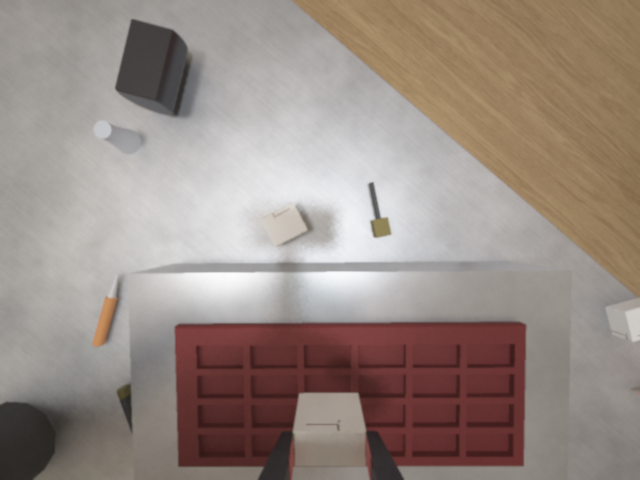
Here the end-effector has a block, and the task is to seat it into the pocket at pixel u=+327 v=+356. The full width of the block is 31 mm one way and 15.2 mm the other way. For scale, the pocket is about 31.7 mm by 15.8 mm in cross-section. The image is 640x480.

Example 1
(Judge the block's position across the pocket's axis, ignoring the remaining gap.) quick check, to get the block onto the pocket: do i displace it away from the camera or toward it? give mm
toward the camera, 9.7 mm
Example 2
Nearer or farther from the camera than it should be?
farther
